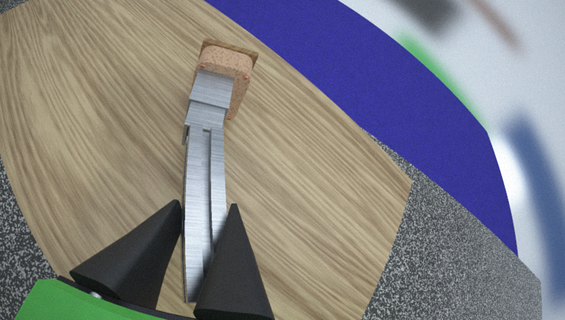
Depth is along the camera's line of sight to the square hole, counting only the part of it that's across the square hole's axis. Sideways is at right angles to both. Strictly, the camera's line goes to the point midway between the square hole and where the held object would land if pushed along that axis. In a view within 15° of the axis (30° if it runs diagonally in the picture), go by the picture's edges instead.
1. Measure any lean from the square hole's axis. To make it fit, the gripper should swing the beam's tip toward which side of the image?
Right
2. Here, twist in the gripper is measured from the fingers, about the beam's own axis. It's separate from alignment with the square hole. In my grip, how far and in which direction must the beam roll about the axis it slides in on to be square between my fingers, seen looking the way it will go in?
28° counterclockwise
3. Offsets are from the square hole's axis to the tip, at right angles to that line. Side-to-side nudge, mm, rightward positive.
-1.7 mm
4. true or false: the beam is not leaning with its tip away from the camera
false
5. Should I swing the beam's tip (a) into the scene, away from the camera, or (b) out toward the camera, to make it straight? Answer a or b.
b
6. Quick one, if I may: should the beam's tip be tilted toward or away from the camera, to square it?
Toward
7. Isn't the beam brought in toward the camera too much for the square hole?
Yes
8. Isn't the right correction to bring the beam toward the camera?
No
